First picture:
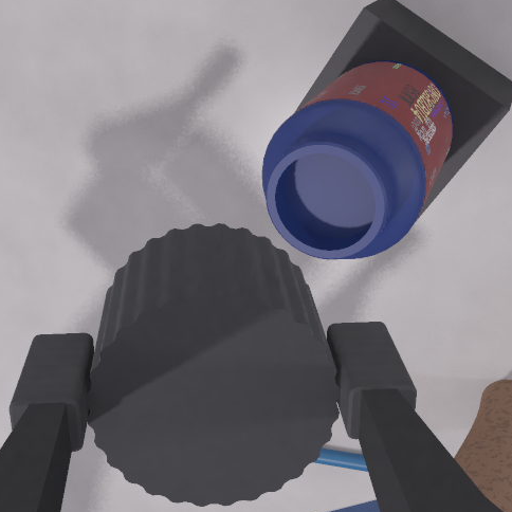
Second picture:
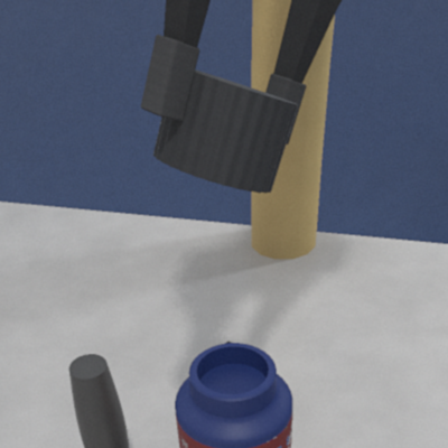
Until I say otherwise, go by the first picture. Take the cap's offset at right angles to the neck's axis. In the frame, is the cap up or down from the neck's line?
It's up from the line in the frame.
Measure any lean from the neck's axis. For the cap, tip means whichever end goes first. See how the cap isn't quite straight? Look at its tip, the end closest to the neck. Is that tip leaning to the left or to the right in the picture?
Left
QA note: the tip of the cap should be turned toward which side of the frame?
Right
